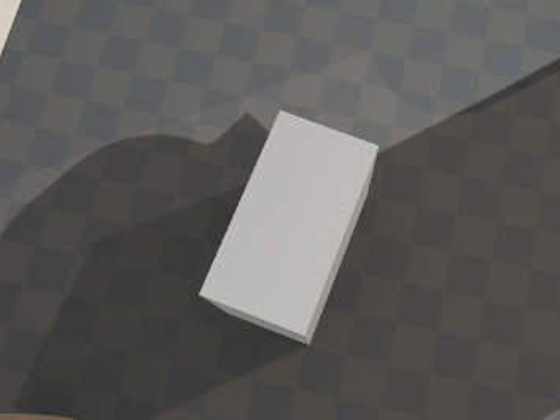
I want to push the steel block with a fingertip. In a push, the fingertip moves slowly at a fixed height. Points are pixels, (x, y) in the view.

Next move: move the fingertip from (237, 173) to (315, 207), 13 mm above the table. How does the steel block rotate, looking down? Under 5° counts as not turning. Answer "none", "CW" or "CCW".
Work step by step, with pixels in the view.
In the view, it goes mostly right.
The center of mass is at (295, 237). Projected to the push's height, it's at (297, 246).
The push's line passes above the center of mass.
Pushing right, above the center of mass, turns it clockwise.
Answer: CW
